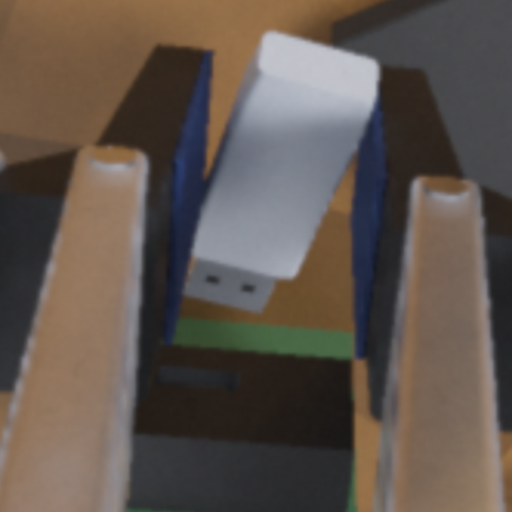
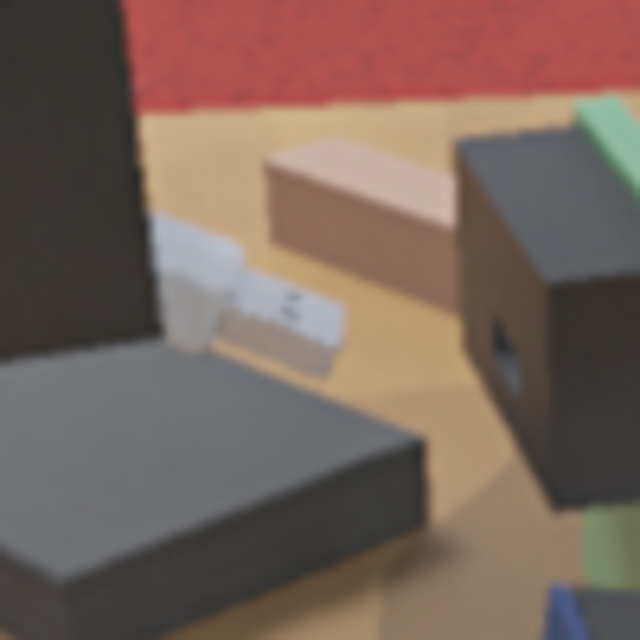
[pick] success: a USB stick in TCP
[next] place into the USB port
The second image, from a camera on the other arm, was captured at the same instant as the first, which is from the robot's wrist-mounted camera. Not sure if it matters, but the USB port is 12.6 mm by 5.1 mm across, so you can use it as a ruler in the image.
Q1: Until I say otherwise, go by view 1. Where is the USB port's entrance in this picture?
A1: [197, 378]

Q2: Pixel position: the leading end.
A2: [223, 292]

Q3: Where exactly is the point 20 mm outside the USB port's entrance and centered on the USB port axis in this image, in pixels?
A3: [205, 264]

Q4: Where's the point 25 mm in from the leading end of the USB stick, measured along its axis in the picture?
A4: [265, 193]

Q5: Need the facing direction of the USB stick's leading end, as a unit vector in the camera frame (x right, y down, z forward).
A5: [-0.30, 0.61, 0.73]

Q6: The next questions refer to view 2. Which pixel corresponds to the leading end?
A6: [335, 345]

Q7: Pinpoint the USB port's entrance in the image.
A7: [504, 353]

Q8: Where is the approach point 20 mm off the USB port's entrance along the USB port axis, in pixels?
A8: [310, 377]

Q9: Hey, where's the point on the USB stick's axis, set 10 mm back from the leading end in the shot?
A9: [244, 308]

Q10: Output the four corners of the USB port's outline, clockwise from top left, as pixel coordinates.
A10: [490, 307], [517, 352], [519, 399], [492, 354]

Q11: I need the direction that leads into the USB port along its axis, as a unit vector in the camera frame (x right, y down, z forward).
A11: [0.99, -0.13, 0.07]

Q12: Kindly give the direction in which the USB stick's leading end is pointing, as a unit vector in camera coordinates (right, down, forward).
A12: [0.93, 0.36, 0.10]

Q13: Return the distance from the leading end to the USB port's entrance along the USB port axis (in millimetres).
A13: 16.7

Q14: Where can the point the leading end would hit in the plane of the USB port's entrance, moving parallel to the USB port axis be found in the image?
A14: [497, 324]

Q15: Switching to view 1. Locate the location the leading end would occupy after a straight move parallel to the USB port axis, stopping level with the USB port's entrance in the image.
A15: [216, 387]

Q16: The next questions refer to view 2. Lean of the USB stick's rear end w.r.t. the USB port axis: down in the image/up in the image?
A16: Up

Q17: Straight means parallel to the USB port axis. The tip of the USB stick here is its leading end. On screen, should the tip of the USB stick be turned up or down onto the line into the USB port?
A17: up

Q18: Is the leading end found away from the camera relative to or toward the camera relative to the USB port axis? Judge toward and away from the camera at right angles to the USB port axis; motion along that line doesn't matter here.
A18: Away

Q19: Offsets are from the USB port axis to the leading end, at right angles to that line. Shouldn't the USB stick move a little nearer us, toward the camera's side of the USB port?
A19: Yes

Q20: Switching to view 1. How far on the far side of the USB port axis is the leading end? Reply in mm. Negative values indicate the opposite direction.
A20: -2.0
